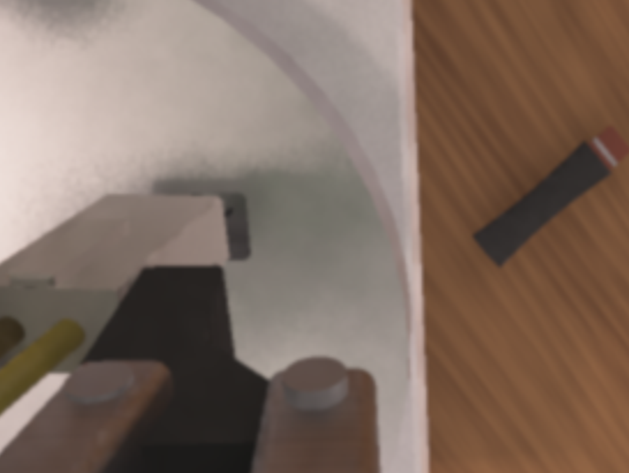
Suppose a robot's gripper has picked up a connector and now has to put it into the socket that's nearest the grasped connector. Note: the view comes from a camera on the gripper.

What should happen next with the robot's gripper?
Swing the connector's rear end 8.6 degrees right and 7.9 degrees up in the image, pivoting on its leading end. Shift the connector 1 mm right and 2 mm down in the image. Then guide it straight in.
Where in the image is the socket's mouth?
(188, 228)
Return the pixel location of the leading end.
(167, 227)
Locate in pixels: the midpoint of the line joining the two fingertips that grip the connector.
(67, 323)
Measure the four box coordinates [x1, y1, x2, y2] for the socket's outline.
[123, 191, 251, 264]
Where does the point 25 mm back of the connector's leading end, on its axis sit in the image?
(57, 317)
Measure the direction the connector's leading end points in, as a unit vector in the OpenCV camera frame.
[0.12, -0.38, 0.92]
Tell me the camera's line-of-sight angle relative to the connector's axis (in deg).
32.5 degrees
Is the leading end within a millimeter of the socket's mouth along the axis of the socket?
no
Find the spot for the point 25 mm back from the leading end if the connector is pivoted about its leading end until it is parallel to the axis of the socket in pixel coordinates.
(90, 284)
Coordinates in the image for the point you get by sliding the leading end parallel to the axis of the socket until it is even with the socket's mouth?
(182, 216)
